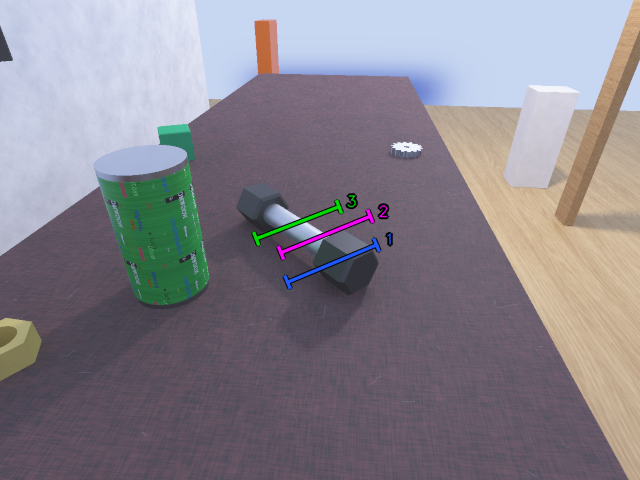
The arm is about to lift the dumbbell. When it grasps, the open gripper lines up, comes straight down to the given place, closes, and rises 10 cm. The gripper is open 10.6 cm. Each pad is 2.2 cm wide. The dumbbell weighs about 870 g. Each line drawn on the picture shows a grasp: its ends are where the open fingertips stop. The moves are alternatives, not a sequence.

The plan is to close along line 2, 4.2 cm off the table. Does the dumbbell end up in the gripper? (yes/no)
no

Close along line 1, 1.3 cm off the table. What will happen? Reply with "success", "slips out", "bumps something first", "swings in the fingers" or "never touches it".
swings in the fingers
